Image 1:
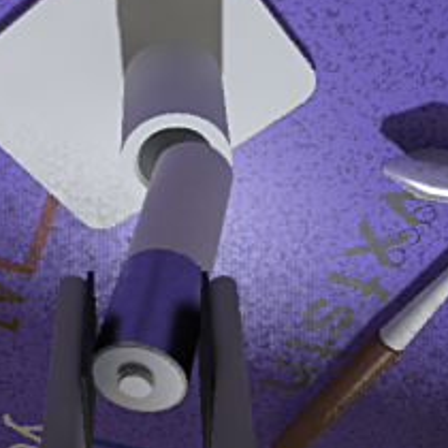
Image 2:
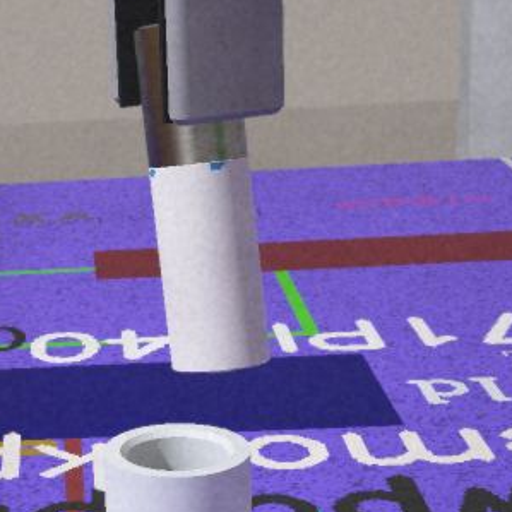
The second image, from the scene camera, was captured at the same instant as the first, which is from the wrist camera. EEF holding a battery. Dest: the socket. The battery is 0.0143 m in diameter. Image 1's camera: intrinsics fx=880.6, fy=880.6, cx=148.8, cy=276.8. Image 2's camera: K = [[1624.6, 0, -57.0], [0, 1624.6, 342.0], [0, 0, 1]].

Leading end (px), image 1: x=194, y=174
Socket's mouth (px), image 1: x=176, y=162
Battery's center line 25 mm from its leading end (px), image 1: x=169, y=263
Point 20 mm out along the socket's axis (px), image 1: x=178, y=224
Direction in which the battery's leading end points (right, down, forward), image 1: [0.20, -0.66, 0.73]
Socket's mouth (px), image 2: x=176, y=449
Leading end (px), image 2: x=221, y=365
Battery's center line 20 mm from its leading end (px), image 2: x=206, y=230
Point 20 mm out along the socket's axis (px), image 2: x=173, y=321
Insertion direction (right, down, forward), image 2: [0.07, 0.95, 0.30]
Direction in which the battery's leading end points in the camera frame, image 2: [0.13, 0.98, 0.12]
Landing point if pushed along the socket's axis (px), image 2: x=222, y=449
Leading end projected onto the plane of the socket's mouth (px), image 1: x=191, y=135
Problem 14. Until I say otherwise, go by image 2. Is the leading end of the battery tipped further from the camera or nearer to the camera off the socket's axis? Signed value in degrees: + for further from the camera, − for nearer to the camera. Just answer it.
-10
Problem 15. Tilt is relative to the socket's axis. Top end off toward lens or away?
away
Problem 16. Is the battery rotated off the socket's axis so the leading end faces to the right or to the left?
Right
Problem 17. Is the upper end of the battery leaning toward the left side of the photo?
Yes
